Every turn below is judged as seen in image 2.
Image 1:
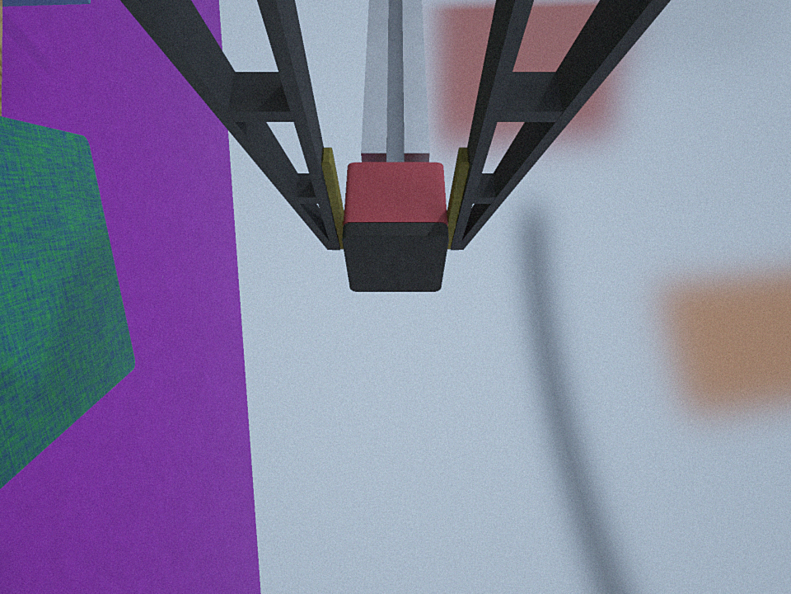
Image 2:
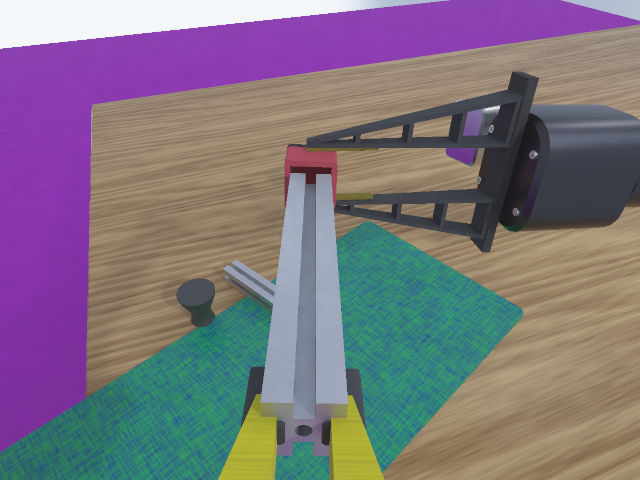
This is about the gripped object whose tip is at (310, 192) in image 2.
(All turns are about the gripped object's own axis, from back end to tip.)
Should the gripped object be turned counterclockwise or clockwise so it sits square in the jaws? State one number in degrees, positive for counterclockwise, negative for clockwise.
0

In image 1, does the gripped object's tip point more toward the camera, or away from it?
toward
